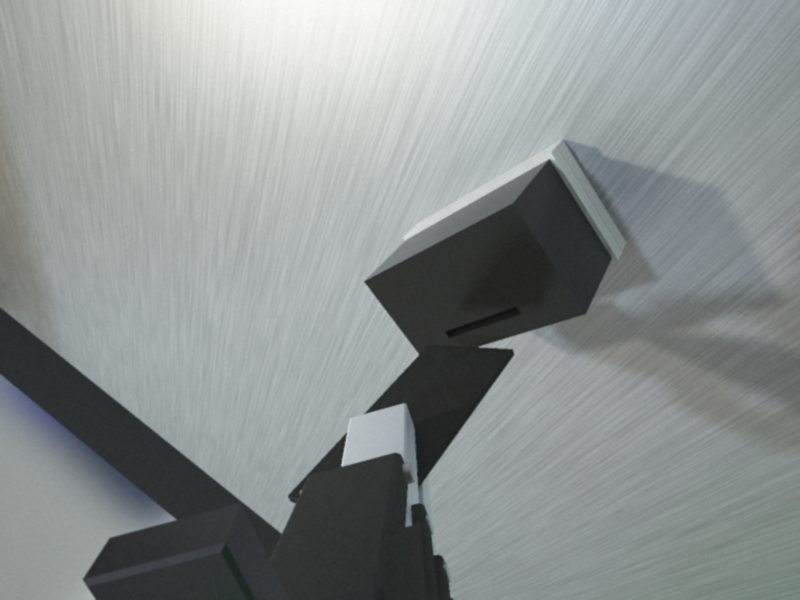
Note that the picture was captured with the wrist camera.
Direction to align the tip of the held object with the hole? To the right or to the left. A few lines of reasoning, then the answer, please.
Tip at (469, 349), hole at (480, 323)
Gap along the axis ≈ 14.6 mm
Pushed straight in, it lands at (484, 326)
Its miss has a component of 5.0 px to the right
Scale that way ≈ 2.51 px/mm
Offset = 5.0 / 2.51 = 2.0 mm
Answer: Left
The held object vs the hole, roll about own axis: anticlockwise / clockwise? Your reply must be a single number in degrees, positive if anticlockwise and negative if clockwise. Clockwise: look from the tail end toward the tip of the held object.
-19
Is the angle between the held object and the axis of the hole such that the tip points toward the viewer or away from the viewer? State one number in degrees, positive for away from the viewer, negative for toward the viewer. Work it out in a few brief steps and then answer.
Tip at (469, 349)
30 mm back along its center line: (430, 396)
If it were straight, that would be at (434, 401)
The difference has a component of 1.9 px toward the viewer
At about 1.7 px/mm, that's 1.9 / 1.7 = 1.1 mm
Its tail end leans asin(1.1 / 30) = 2° that way, so its tip points away from the viewer
Answer: 2
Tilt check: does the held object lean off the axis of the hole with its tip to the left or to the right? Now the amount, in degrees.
Right, 4°
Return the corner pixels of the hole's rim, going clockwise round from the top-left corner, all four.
(444, 331), (516, 306), (521, 314), (449, 338)
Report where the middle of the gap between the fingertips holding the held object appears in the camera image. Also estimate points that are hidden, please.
(389, 442)
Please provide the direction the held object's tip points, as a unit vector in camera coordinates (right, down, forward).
[0.54, -0.49, 0.68]
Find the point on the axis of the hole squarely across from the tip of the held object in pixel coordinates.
(465, 345)
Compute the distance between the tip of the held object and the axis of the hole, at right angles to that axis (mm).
2.0 mm
